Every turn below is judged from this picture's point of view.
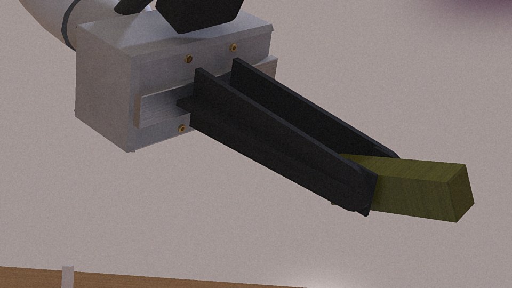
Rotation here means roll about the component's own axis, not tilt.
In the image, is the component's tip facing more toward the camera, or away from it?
toward
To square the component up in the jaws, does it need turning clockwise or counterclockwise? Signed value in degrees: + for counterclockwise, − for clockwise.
-12
